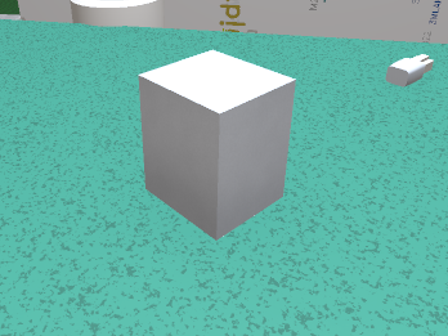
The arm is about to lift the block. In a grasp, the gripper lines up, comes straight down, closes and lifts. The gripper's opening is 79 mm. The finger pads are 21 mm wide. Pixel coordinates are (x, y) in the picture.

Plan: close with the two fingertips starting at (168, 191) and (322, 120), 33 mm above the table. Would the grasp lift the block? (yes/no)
yes
